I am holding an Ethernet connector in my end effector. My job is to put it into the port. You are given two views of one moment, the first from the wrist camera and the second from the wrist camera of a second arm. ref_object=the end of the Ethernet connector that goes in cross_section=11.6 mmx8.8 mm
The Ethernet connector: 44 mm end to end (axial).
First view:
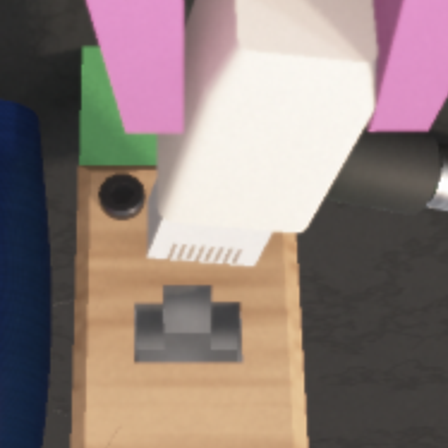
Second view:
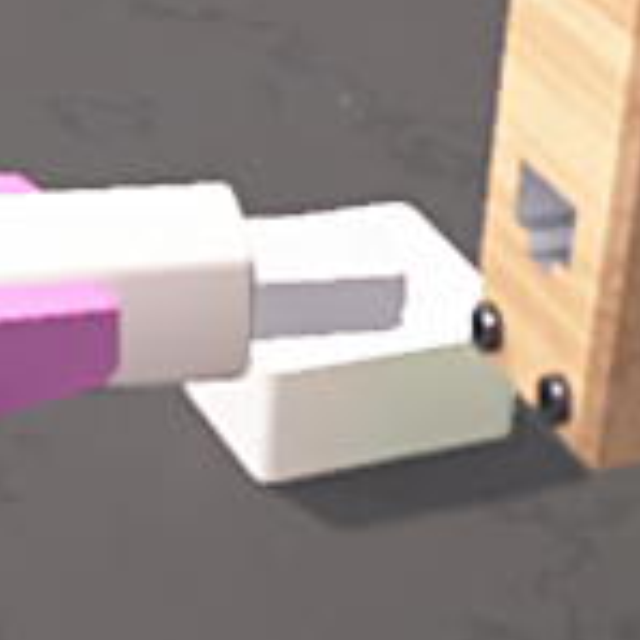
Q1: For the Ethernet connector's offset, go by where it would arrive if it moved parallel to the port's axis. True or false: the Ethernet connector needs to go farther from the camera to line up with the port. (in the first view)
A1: False

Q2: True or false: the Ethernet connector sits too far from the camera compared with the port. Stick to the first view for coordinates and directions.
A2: True

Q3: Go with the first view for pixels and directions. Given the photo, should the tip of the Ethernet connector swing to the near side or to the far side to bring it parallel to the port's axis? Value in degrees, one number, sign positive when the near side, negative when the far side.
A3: -2

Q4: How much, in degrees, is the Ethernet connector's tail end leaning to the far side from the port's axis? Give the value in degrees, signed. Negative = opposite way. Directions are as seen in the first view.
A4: 2

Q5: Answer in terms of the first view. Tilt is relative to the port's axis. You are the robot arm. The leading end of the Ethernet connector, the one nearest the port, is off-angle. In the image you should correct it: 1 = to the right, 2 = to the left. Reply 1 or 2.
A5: 1

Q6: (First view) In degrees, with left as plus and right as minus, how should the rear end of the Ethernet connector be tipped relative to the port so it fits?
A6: +11°
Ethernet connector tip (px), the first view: [199, 235]
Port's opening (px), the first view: [187, 332]
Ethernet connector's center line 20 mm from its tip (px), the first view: [241, 142]
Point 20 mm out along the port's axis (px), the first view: [187, 259]
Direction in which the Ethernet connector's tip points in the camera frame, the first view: [-0.16, 0.56, 0.81]
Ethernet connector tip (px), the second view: [394, 271]
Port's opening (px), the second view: [544, 214]
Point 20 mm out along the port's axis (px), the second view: [359, 238]
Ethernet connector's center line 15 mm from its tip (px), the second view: [239, 282]
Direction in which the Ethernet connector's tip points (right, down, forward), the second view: [0.94, -0.07, 0.34]
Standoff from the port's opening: 15.3 mm
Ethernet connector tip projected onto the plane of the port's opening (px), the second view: [532, 252]
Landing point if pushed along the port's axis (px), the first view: [198, 291]

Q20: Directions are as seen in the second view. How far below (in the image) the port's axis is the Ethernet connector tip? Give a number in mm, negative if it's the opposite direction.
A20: 3.6
